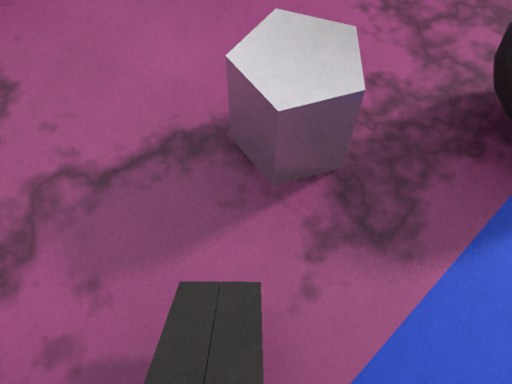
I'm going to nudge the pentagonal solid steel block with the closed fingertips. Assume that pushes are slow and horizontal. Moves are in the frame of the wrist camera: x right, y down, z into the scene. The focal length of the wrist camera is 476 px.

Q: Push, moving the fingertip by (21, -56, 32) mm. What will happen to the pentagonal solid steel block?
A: It slides along with almost no turn.

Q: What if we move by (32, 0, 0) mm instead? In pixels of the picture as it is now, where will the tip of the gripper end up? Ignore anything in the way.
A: (325, 312)

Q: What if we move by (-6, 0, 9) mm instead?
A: (205, 305)
